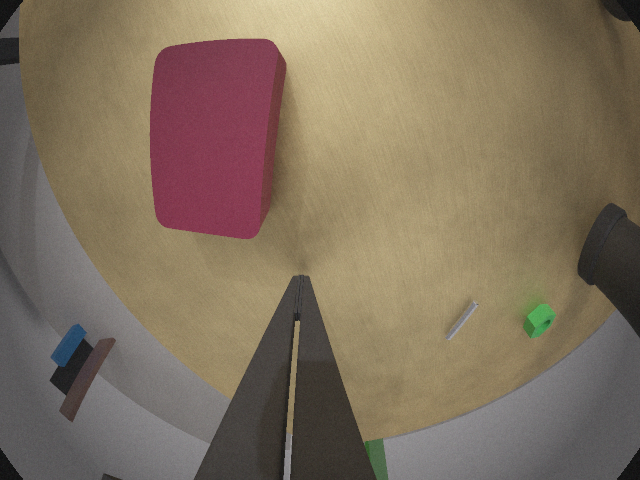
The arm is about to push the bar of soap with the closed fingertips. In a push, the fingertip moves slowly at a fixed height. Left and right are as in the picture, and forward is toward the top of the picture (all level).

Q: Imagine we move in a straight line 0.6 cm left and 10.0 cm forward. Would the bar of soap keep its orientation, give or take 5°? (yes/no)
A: no

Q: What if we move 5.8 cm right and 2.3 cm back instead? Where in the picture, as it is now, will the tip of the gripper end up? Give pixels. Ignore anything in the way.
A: (396, 306)

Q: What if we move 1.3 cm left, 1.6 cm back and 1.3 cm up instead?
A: (276, 316)

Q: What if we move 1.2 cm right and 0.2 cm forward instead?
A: (322, 275)
